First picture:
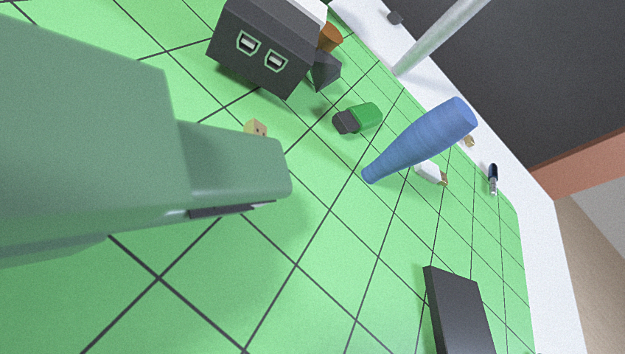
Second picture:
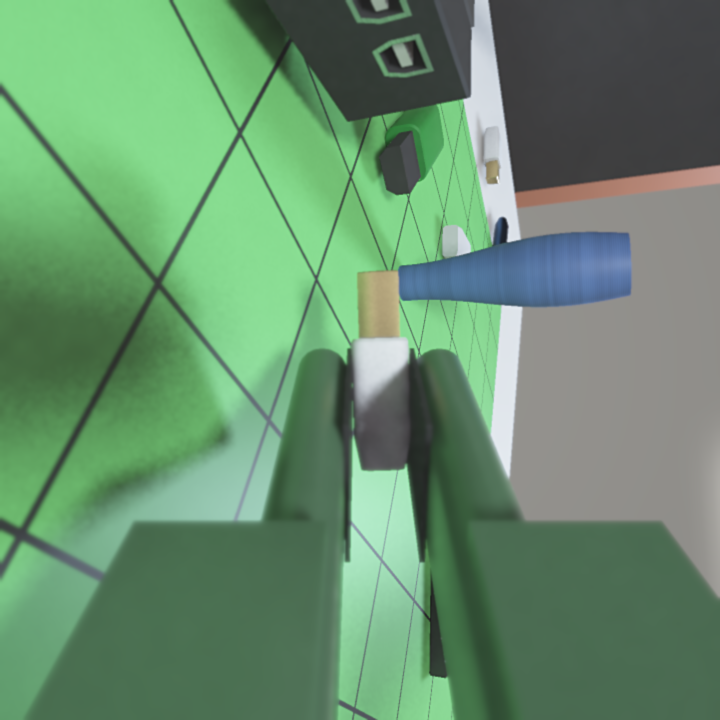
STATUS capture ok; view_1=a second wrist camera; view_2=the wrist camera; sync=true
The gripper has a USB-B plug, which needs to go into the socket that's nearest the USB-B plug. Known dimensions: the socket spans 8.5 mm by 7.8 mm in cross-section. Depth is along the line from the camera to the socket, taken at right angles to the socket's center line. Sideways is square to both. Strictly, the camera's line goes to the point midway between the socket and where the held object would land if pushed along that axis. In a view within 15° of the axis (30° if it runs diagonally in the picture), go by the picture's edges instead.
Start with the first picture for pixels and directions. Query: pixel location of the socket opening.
(275, 61)

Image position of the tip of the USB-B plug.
(254, 125)

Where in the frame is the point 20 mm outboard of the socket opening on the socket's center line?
(267, 85)

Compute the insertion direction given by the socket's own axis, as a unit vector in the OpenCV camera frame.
[0.08, -0.80, 0.60]

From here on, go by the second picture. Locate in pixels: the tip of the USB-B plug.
(376, 273)

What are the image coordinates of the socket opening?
(402, 58)

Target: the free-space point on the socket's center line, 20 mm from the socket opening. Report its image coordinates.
(399, 151)

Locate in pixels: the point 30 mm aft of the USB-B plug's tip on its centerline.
(381, 436)

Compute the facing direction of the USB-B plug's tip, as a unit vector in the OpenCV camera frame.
[-0.03, -1.00, -0.01]

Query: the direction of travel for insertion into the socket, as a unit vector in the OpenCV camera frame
[0.05, -0.98, 0.20]

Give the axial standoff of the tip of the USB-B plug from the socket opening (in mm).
44.0 mm

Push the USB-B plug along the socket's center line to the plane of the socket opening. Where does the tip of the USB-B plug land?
(385, 62)

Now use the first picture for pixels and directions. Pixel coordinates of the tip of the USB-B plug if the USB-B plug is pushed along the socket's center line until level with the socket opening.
(271, 66)

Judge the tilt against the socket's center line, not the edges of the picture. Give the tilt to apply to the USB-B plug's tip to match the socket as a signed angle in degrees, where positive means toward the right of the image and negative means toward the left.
+12°

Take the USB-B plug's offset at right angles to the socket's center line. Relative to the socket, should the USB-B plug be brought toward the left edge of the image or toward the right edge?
It should be brought toward the right edge.

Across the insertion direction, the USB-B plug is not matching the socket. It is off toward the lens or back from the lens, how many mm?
Back from the lens, 3.4 mm.

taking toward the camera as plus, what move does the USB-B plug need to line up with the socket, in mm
+3.4 mm

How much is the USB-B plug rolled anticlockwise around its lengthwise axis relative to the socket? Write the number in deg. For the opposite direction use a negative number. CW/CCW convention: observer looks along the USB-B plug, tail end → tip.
-22

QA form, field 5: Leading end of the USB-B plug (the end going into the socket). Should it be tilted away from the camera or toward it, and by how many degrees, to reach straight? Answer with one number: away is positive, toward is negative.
4°

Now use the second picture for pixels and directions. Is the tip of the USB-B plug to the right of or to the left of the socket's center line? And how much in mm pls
Left, 3.3 mm

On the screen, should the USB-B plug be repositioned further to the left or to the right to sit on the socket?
It should be repositioned further to the right.
